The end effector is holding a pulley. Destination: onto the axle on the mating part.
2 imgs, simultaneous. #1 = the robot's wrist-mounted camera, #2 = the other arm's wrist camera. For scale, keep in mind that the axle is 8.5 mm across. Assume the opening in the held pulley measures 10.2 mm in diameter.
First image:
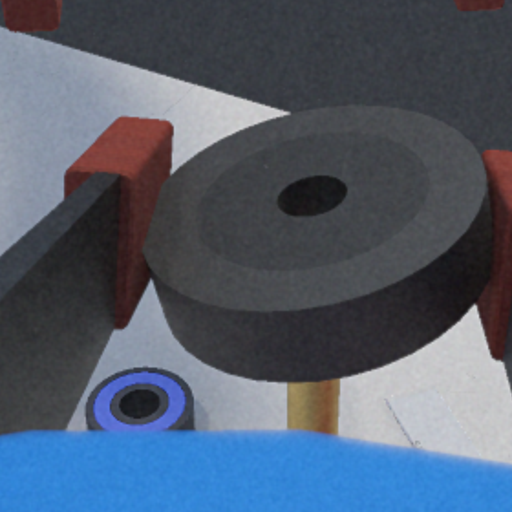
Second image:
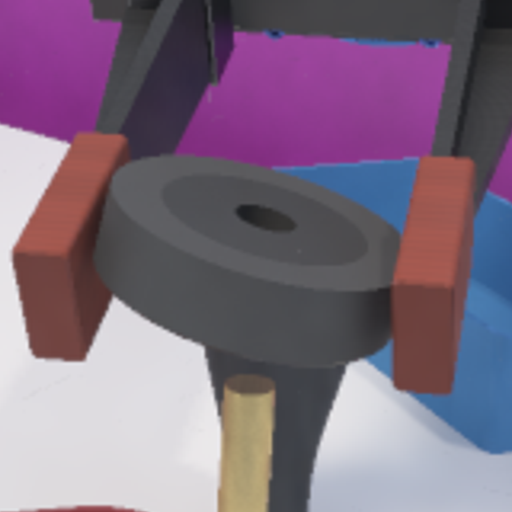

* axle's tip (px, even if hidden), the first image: [314, 349]
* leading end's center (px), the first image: [328, 267]
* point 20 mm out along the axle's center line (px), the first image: [317, 247]
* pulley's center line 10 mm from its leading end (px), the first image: [316, 213]
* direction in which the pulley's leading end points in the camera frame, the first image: [0.16, 0.83, 0.54]
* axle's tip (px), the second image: [250, 384]
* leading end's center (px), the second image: [244, 291]
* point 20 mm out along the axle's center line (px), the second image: [257, 270]
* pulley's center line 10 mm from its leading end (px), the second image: [260, 236]
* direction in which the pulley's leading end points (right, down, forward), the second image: [-0.28, 0.90, 0.33]
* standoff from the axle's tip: 16.2 mm
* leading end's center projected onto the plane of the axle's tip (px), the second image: [239, 384]
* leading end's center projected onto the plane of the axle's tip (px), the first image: [325, 348]

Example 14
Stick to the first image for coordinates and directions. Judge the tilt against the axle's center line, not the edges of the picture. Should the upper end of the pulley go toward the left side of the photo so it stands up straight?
No

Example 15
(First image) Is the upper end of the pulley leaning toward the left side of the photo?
Yes

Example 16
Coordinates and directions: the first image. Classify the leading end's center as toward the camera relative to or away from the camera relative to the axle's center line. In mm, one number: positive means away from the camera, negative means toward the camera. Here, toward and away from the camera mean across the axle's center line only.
0.2

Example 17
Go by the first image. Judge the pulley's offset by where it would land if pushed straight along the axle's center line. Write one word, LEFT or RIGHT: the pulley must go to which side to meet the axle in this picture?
LEFT

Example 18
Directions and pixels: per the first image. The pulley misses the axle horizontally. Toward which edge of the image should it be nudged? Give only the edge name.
left

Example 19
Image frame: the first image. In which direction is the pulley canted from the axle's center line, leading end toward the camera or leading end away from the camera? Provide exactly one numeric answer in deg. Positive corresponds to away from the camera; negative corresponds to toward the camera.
-1

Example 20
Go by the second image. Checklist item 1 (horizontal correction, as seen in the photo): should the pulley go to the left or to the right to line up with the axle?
Right

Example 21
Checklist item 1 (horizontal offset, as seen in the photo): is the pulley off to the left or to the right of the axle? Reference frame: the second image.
Left

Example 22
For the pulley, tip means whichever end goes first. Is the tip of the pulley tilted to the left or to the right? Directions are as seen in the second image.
The tip is tilted to the left.

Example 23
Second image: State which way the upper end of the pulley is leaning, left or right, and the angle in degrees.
Right, 12 degrees
